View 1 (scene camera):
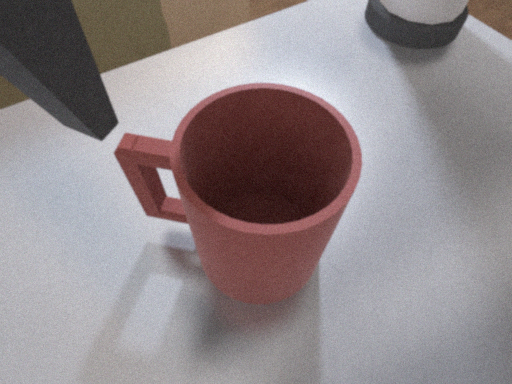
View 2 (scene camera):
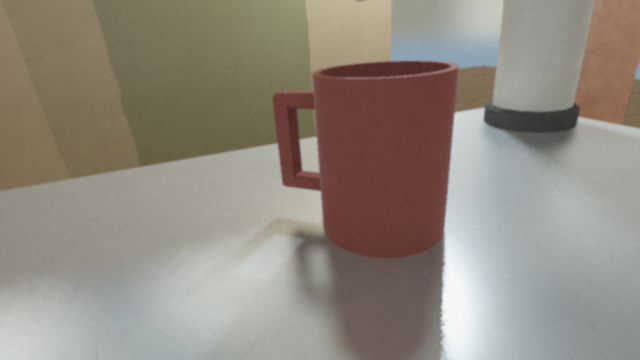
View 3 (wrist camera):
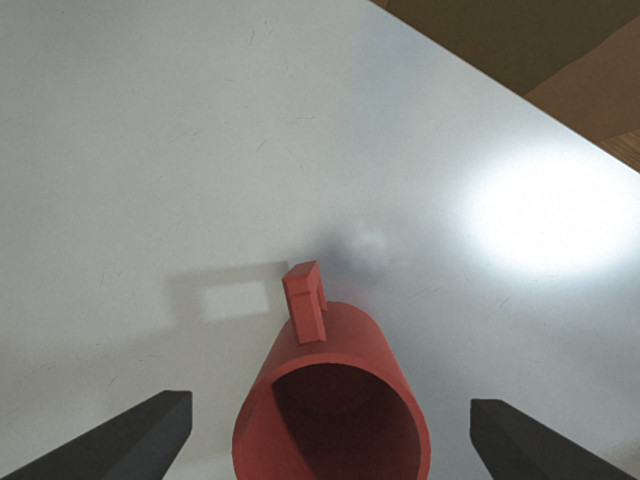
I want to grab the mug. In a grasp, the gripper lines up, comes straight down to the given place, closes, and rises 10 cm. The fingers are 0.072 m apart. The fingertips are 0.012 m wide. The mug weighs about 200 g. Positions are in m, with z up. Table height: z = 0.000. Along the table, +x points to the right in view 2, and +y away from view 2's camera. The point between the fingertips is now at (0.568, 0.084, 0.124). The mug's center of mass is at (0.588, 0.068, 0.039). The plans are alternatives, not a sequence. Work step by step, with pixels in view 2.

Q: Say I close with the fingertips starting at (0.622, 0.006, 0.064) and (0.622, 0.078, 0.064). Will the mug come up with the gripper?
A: Open fingertips: (482, 151) and (429, 110)
Their height above the table: 0.064 m
Way in: a finger hits the mug at (433, 62).
Answer: No

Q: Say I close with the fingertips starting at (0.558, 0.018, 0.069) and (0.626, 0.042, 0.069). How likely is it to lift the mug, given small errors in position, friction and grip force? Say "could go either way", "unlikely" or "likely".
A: Open fingertips: (312, 139) and (459, 115)
Their height above the table: 0.069 m
Way in: a finger hits the mug at (455, 68).
Answer: unlikely

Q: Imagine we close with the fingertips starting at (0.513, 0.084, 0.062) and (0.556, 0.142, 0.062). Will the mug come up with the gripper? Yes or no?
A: Open fingertips: (240, 123) and (314, 100)
Their height above the table: 0.062 m
Way in: clear.
Between the pads: nothing. They close 0.007 m to the side of it.
Answer: No

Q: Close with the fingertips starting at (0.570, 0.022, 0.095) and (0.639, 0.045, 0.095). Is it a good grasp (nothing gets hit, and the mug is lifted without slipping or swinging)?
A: Open fingertips: (341, 71) and (492, 55)
Their height above the table: 0.095 m
Way in: clear.
Between the pads: nothing. They close 0.005 m short of it.
Answer: No.
